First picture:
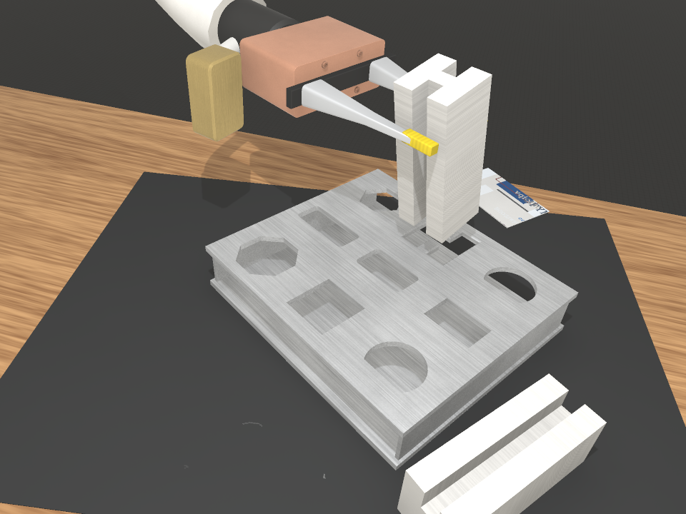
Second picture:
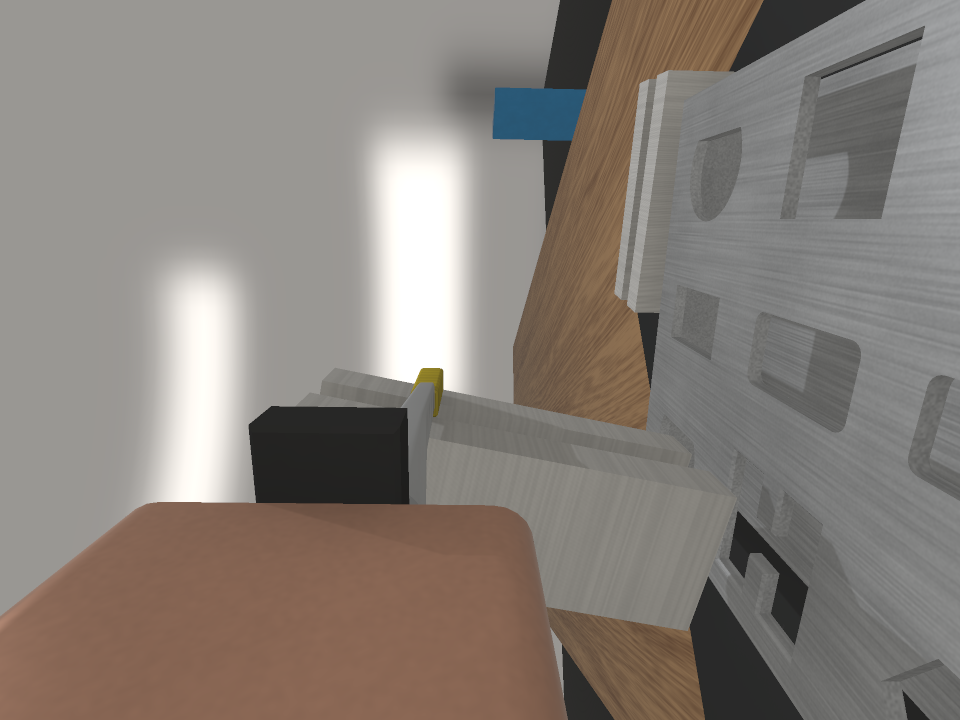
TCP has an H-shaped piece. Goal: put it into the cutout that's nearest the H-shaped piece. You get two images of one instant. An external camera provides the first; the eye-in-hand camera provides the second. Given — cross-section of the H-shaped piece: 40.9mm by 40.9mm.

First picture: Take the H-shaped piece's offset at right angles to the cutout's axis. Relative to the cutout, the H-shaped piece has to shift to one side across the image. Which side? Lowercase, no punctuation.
right
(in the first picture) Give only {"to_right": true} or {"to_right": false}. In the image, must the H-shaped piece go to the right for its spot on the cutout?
{"to_right": true}
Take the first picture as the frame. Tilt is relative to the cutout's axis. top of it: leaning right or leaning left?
left
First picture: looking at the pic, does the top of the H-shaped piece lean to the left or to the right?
left
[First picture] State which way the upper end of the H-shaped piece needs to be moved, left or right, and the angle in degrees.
Right, 6 degrees
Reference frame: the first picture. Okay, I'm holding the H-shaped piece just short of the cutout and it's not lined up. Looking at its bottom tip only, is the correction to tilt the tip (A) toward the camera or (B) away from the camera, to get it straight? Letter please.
A
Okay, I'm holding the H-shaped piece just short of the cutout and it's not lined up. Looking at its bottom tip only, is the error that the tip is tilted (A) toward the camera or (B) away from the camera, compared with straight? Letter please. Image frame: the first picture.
B
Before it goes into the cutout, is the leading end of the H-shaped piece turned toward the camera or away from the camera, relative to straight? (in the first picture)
away
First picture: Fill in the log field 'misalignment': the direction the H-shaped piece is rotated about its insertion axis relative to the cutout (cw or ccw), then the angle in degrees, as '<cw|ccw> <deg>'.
ccw 2
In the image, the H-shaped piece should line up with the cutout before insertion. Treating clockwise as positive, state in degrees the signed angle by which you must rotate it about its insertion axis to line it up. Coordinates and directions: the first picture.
+2°
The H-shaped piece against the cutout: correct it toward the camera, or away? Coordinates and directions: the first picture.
away
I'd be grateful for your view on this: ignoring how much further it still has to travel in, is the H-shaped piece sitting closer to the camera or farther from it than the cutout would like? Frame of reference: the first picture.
closer
